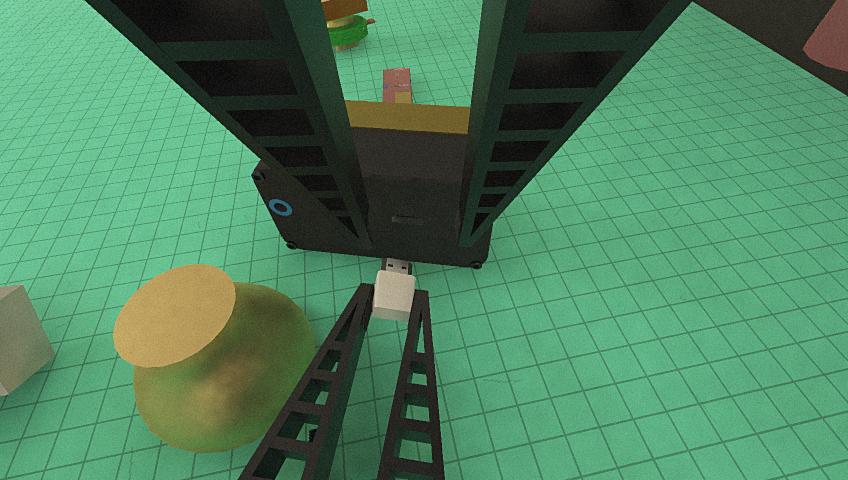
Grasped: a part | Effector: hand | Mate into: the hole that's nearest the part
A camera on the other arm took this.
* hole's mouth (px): [407, 219]
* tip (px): [397, 262]
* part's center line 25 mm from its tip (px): [392, 309]
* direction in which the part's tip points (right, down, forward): [0.03, -0.75, 0.66]
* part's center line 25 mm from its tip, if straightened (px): [385, 310]
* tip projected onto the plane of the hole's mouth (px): [406, 224]
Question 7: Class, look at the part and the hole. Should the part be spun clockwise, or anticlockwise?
anticlockwise
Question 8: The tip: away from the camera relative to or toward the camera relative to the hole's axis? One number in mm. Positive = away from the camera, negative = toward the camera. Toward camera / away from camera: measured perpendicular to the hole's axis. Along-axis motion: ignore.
3.7
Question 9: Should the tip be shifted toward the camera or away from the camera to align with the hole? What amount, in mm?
toward, 3.7 mm
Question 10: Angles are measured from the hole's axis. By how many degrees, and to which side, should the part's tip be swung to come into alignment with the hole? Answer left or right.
6 degrees, right
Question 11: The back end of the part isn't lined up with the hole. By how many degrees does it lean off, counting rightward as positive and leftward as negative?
+6°
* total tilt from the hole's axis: 8°
